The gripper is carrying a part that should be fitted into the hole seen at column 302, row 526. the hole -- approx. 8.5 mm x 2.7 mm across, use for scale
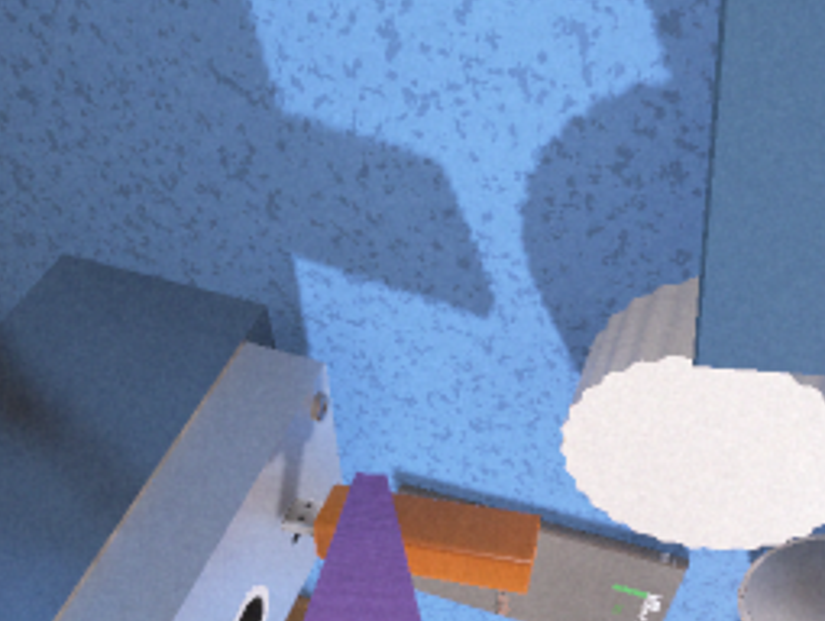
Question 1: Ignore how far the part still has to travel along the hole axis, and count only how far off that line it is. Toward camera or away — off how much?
10 mm toward the camera.

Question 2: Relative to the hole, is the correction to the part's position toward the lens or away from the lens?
Away from the lens

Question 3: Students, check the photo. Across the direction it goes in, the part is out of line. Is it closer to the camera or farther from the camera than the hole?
Closer

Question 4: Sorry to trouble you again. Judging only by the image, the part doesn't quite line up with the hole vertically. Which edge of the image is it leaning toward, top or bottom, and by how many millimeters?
Top, 1 mm

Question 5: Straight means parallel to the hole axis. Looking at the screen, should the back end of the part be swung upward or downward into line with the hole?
downward

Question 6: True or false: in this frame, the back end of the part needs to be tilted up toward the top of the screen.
False

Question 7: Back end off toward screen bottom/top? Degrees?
Toward screen top, 8°
